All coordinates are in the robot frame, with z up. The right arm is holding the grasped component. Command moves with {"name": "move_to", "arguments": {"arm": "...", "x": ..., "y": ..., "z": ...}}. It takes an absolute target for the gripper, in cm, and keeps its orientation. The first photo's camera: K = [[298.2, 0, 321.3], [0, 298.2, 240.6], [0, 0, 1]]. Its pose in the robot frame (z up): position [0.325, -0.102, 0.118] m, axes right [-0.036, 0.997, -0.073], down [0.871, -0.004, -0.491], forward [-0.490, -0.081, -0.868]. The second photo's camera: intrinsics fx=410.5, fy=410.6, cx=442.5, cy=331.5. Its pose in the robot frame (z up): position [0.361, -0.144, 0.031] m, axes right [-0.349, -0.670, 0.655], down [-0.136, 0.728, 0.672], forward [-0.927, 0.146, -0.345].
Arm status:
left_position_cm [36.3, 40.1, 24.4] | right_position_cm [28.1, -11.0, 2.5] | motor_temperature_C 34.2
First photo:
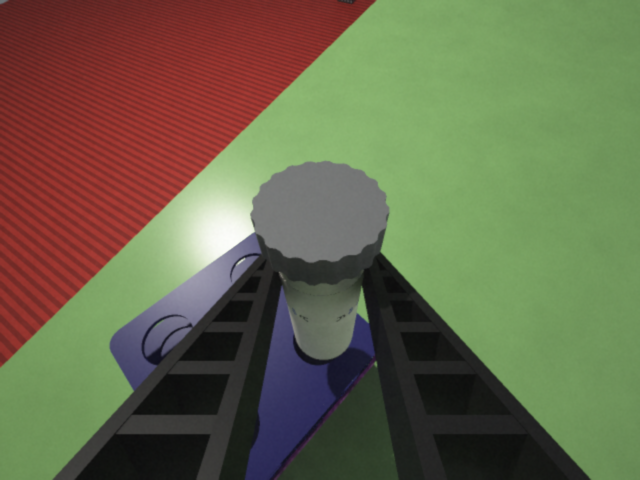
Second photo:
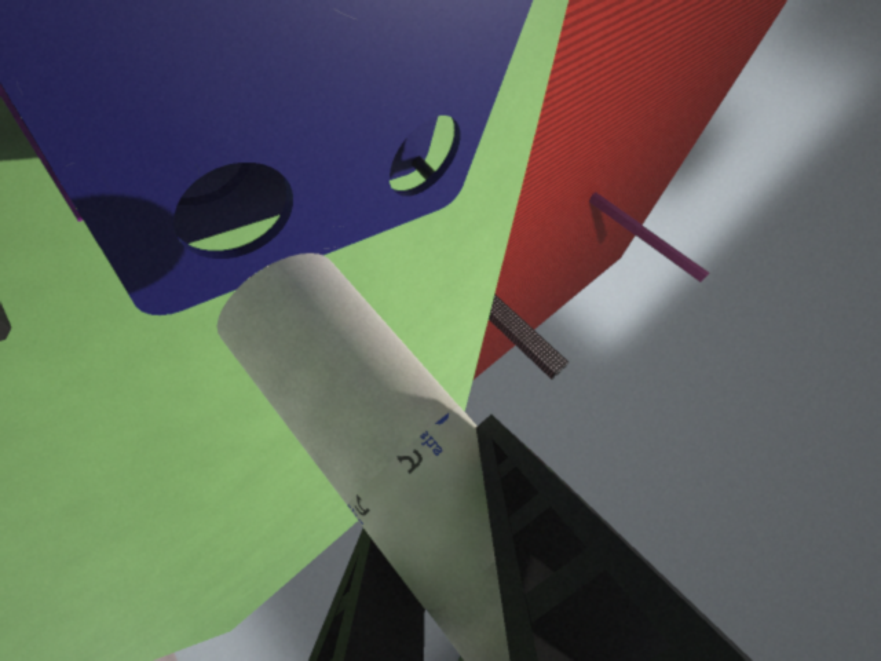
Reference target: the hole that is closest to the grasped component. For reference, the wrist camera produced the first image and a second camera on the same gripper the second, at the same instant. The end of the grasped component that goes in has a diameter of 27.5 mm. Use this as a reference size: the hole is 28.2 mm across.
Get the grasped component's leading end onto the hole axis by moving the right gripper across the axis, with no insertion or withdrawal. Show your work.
Now at [28.1, -11.0, 2.5]
Move by [-0.3, -0.3, 0.0]
x: 28.1 - 0.3 = 27.8
y: -11.0 - 0.3 = -11.3
z: 2.5 + 0.0 = 2.5
Answer: {"name": "move_to", "arguments": {"arm": "right", "x": 27.8, "y": -11.3, "z": 2.5}}
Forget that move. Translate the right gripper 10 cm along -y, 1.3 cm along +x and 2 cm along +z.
{"name": "move_to", "arguments": {"arm": "right", "x": 29.4, "y": -21.0, "z": 4.5}}
